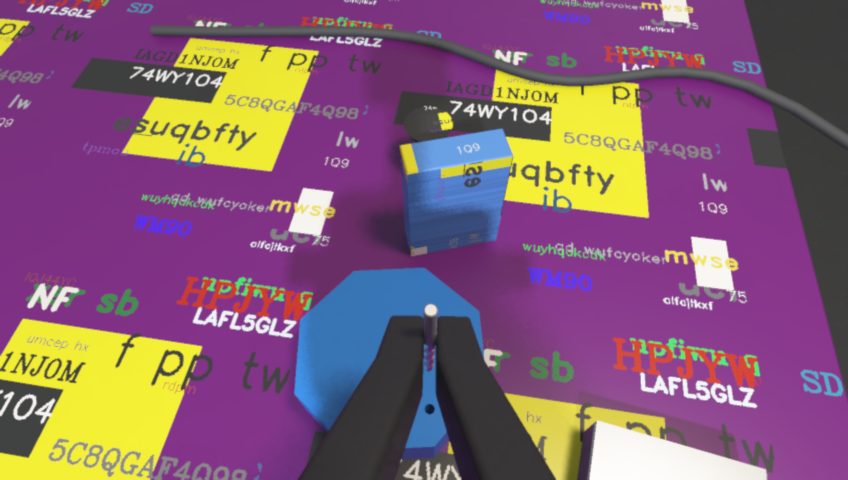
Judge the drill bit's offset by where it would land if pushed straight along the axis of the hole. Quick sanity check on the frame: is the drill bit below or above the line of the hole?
Above
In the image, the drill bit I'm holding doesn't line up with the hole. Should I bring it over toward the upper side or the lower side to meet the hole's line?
lower
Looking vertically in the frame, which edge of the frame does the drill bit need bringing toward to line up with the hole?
The bottom edge
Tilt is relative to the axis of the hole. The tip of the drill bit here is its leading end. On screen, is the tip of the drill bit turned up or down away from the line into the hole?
up
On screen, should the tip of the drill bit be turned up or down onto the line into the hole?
down
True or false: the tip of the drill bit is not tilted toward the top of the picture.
False
